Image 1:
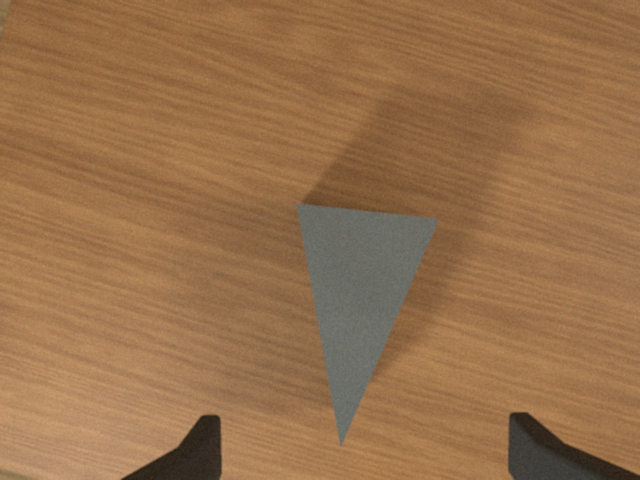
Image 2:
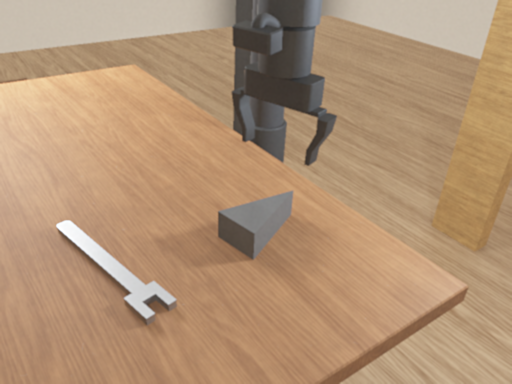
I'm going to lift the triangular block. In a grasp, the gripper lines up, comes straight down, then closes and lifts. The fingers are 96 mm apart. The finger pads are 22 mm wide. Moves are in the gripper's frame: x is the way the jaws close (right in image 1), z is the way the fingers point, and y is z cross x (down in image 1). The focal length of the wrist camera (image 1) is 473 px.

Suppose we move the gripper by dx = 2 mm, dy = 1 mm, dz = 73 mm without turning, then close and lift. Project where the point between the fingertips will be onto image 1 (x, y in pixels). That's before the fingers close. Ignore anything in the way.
(354, 371)

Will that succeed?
No.
